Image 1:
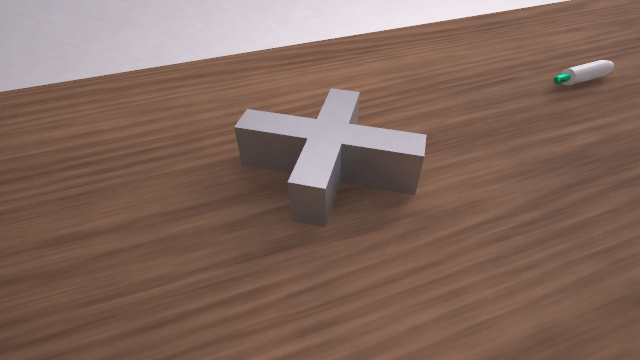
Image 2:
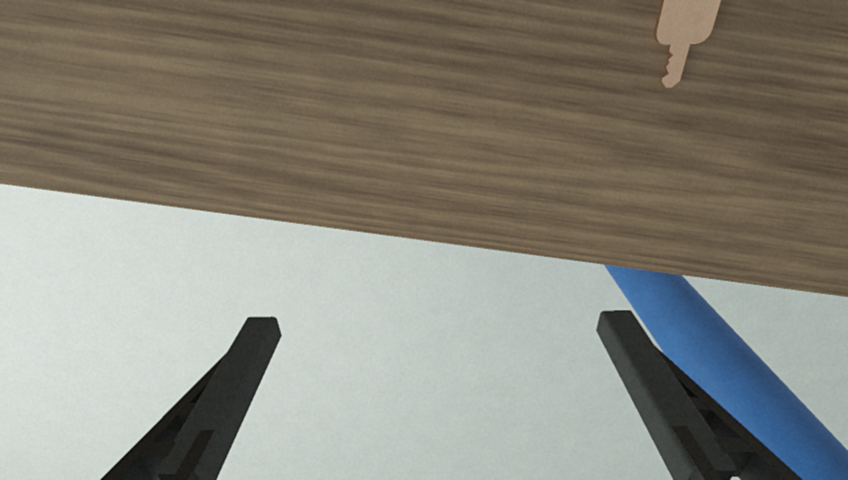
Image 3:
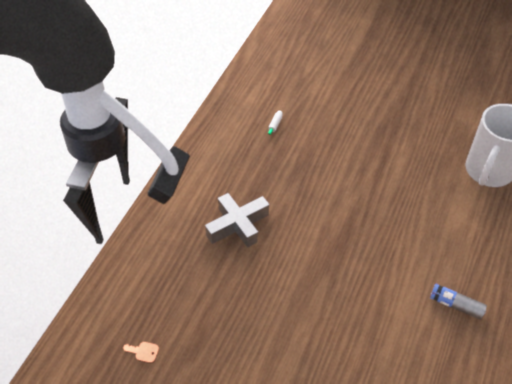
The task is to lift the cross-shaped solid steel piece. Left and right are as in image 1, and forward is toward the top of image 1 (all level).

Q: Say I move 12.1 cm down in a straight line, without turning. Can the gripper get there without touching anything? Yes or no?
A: Yes
